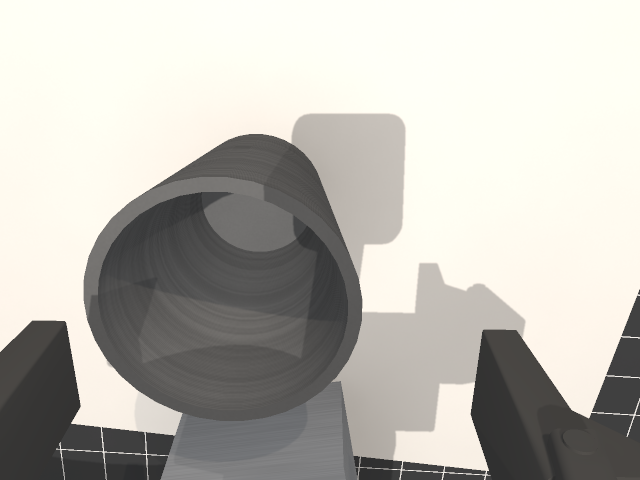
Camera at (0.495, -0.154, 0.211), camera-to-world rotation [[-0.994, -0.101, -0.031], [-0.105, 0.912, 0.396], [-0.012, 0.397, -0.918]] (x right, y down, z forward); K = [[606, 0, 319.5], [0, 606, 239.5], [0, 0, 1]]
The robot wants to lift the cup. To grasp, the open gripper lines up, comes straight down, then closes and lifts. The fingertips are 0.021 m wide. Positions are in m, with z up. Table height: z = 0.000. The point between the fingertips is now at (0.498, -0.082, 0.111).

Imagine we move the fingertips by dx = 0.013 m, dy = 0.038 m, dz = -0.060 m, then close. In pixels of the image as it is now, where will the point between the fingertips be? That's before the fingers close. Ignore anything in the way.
(238, 353)

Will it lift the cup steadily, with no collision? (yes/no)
no

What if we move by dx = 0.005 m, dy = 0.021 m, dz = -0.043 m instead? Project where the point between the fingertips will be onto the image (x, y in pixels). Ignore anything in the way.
(263, 336)

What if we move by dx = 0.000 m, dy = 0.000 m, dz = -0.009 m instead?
(277, 345)

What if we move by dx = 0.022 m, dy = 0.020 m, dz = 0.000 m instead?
(164, 438)

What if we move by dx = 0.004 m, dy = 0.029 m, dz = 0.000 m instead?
(245, 479)

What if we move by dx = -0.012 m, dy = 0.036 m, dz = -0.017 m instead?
(315, 452)

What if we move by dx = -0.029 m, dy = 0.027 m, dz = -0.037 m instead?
(381, 381)

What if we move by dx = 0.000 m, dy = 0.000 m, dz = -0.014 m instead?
(279, 331)

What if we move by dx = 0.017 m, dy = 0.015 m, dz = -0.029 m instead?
(212, 345)
